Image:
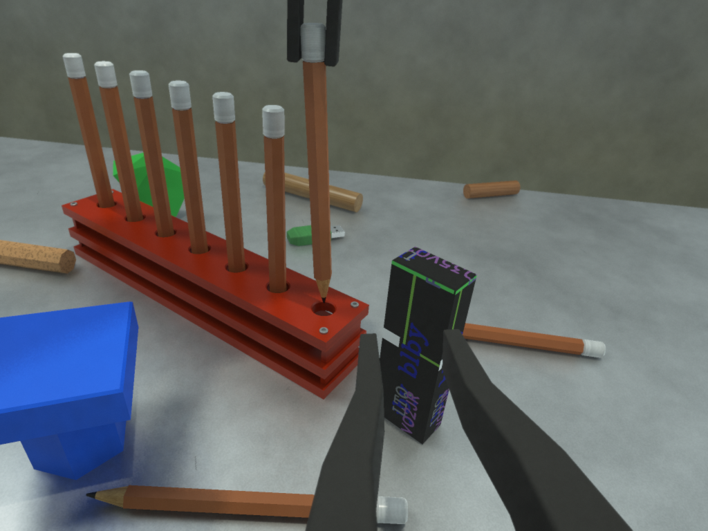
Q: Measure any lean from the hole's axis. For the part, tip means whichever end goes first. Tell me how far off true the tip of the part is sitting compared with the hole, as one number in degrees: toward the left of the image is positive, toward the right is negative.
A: -3.6°
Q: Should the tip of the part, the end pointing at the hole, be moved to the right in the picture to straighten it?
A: No
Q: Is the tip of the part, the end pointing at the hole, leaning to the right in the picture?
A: Yes
